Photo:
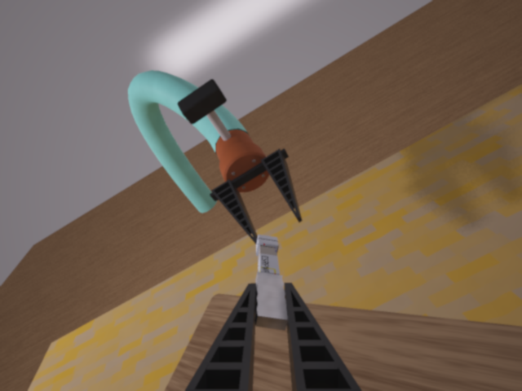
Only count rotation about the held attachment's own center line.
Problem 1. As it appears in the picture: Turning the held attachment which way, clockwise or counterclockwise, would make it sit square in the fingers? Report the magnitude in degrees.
counterclockwise, 11°

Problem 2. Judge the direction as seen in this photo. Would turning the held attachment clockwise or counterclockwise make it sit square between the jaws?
counterclockwise

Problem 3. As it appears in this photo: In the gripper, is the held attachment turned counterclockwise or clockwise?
clockwise

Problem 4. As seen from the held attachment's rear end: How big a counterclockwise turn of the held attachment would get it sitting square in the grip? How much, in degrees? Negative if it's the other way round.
11
